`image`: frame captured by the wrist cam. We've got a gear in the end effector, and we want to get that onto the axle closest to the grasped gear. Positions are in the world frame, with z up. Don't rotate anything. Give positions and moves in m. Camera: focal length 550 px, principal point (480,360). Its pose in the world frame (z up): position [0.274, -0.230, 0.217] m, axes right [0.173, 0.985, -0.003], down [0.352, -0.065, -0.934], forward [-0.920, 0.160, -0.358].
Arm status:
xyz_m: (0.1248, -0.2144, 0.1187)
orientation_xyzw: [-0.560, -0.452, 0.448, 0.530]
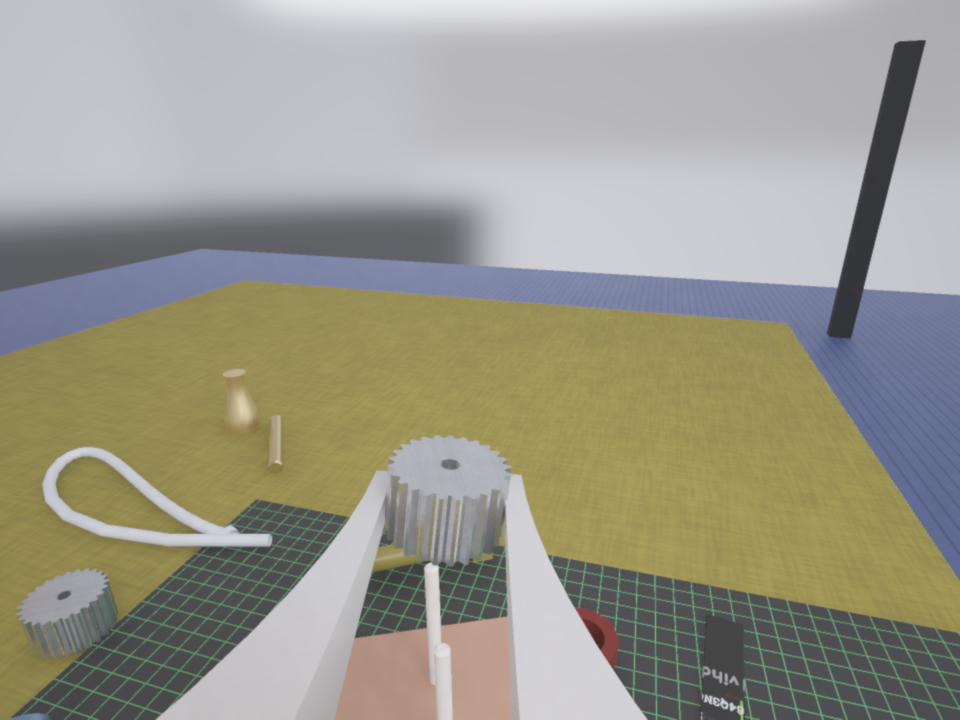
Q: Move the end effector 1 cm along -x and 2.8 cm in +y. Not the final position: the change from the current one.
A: (-0.0100, 0.0280, 0.0000)

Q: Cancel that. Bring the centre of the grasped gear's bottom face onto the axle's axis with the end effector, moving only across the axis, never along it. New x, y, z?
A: (0.1265, -0.2164, 0.1187)
